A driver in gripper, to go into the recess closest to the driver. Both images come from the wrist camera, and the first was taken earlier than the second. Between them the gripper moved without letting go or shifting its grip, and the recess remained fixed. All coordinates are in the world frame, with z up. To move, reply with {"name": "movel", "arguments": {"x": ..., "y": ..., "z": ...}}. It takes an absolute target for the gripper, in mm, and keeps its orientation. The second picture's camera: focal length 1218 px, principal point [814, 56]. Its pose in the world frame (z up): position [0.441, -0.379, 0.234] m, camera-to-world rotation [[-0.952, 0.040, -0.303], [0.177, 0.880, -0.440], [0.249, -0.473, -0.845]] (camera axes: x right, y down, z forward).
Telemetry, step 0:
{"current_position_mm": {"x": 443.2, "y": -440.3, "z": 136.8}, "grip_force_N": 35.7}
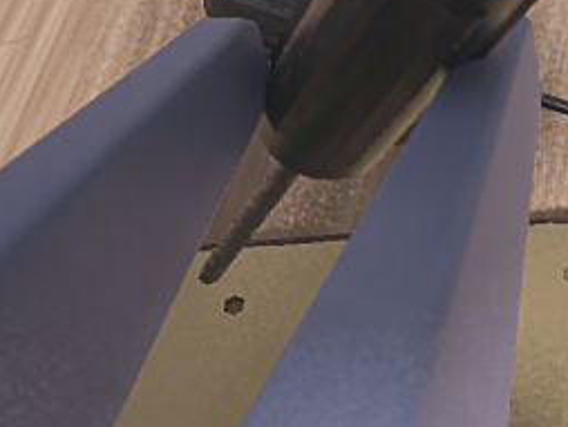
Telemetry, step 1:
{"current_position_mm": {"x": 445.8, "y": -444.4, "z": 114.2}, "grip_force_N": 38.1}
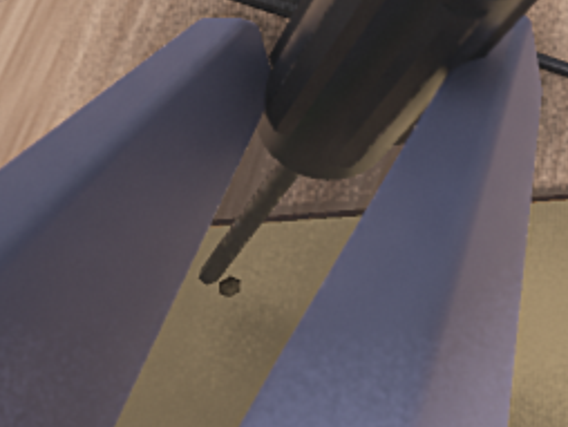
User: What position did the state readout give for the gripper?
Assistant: {"x": 445.8, "y": -444.4, "z": 114.2}
